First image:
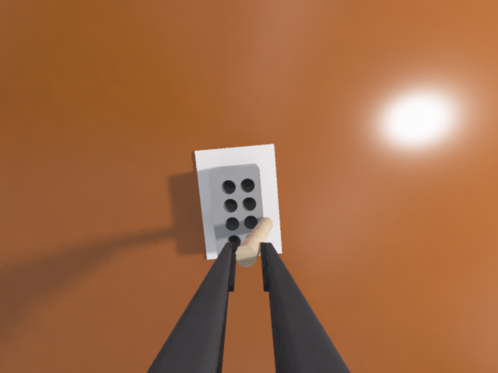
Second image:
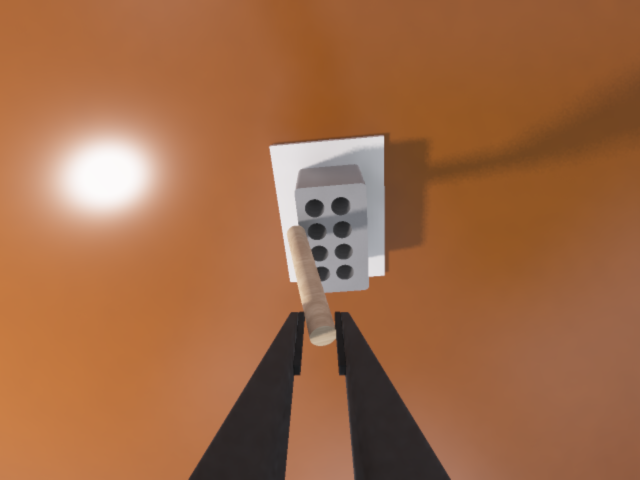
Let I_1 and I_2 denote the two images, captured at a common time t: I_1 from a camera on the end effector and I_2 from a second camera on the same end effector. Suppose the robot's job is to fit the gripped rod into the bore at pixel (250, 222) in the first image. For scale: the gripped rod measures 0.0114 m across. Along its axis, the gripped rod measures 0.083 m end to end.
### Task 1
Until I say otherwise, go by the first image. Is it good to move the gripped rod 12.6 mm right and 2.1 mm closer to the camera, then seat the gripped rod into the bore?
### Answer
Not yet. That move goes the wrong way. Swing the gripped rod's tail end 10° right and 6° farther from the camera, pivoting on its tip. Shift the gripped rod 12.6 mm left and 2.1 mm closer to the camera. Then guide it straight in.
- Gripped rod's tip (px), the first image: x=266, y=223
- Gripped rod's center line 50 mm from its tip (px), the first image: x=256, y=239
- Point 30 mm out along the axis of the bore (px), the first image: x=251, y=233
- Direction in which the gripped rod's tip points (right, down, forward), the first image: [0.19, -0.07, 0.98]
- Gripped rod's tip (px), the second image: x=296, y=233
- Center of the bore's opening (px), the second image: x=317, y=231
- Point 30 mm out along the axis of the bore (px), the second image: x=316, y=256
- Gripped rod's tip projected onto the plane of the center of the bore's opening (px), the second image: x=296, y=231
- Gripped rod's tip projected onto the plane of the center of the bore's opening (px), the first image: x=266, y=222

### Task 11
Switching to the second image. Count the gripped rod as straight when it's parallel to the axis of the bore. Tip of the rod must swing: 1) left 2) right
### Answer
2

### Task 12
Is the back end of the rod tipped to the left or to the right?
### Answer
right
